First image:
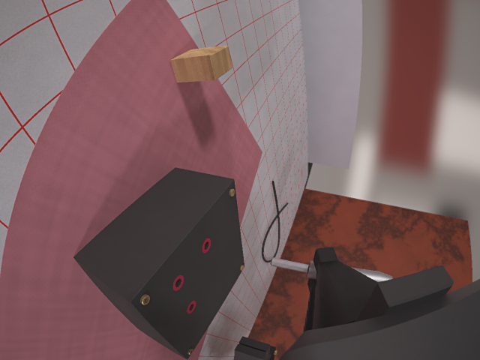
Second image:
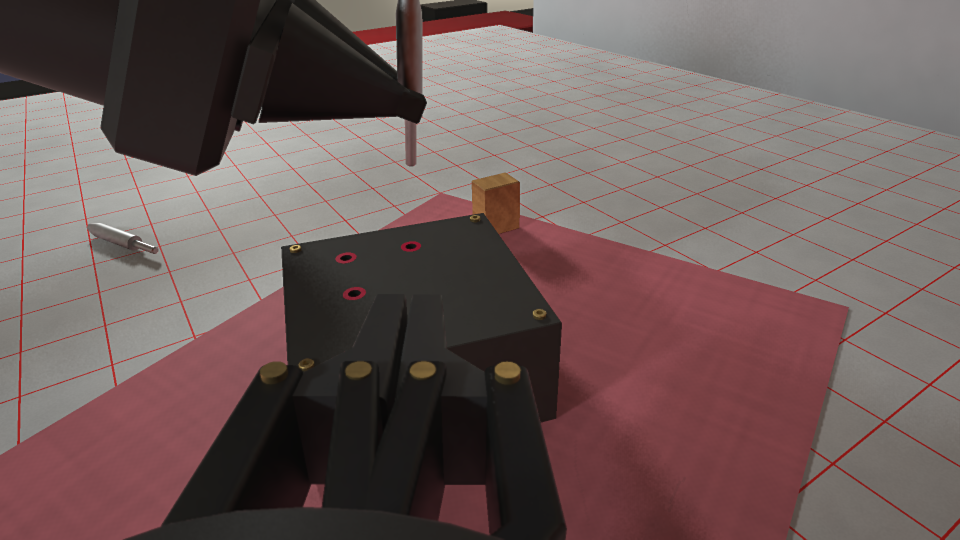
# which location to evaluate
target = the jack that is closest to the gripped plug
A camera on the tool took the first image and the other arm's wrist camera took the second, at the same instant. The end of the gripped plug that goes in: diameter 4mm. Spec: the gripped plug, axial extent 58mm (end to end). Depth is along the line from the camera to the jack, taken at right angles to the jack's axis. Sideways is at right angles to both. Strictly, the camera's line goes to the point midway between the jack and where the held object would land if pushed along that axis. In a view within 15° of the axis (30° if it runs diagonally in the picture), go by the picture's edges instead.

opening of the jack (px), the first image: (206, 245)
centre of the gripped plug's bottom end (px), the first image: (271, 261)
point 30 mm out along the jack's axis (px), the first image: (261, 263)
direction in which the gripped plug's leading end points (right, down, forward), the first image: [-0.93, -0.14, 0.34]
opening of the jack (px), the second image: (410, 246)
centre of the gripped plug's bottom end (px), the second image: (411, 165)
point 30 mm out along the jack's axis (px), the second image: (403, 175)
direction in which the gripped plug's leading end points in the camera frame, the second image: [-0.05, 0.85, 0.52]
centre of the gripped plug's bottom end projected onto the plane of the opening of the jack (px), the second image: (418, 245)
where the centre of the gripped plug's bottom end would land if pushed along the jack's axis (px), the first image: (209, 241)
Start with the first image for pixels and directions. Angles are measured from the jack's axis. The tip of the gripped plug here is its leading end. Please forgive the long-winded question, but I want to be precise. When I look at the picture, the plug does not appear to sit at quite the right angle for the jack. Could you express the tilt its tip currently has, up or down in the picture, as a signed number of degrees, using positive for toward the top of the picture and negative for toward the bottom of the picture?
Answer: -3°
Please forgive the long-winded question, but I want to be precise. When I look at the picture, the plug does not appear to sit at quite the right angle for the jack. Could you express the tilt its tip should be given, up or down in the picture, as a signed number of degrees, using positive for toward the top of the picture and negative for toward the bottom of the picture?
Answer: +3°
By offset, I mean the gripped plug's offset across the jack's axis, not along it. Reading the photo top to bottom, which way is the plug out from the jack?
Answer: Toward the top
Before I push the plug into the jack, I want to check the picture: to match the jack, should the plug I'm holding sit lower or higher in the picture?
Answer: lower
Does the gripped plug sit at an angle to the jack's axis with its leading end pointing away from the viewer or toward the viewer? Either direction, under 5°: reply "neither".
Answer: neither
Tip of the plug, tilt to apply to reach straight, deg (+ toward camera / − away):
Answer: -3°
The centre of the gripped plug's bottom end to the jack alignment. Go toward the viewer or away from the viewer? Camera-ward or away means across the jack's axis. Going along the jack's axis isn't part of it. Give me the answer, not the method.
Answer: toward
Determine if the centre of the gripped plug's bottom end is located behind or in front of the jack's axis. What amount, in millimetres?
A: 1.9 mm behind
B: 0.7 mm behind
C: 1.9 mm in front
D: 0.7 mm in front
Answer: A
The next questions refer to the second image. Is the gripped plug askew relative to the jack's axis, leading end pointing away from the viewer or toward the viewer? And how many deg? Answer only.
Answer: 0°
